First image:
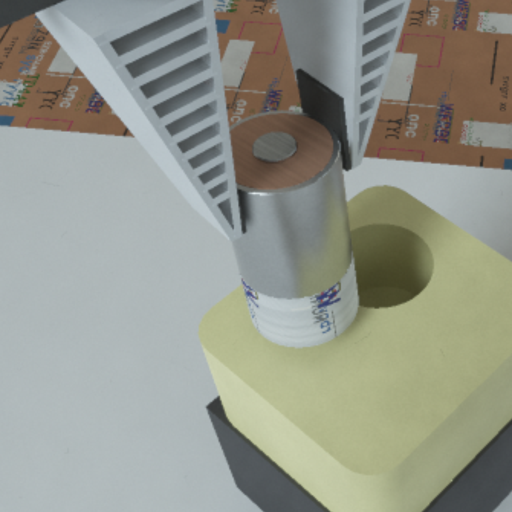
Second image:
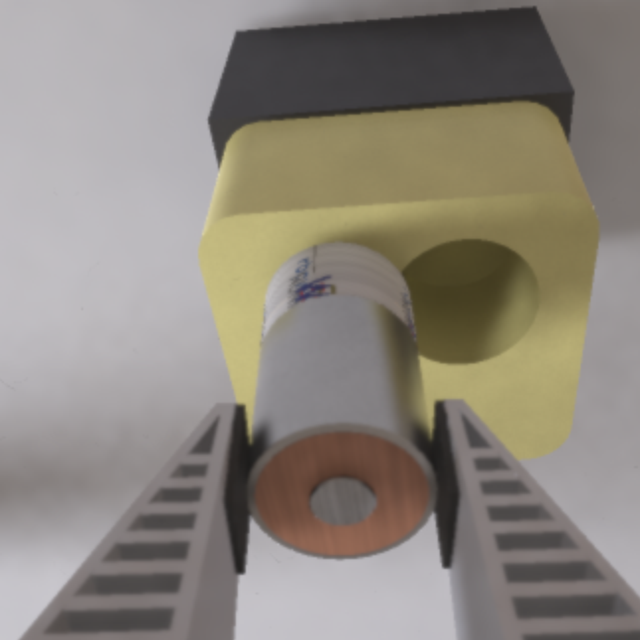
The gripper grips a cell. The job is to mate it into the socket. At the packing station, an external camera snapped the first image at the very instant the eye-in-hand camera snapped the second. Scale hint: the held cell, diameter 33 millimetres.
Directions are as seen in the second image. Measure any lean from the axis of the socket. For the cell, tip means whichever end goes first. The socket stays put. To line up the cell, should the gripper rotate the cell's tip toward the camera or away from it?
Rotate the tip 4° toward the camera.
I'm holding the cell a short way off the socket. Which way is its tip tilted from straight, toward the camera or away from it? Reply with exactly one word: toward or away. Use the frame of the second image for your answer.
away
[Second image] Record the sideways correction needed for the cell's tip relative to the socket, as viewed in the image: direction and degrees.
Right, 2°
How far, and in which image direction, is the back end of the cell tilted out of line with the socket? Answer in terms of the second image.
2° to the right
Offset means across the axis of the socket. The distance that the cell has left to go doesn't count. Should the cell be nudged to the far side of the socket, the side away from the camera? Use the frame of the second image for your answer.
Yes
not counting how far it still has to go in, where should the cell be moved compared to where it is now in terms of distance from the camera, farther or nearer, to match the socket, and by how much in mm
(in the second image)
farther, 3.8 mm
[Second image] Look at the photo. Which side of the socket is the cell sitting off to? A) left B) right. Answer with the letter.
A
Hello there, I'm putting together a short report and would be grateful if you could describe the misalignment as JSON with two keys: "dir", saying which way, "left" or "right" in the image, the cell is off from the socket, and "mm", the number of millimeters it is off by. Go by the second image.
{"dir": "left", "mm": 28.9}
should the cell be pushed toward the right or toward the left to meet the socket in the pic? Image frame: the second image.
toward the right
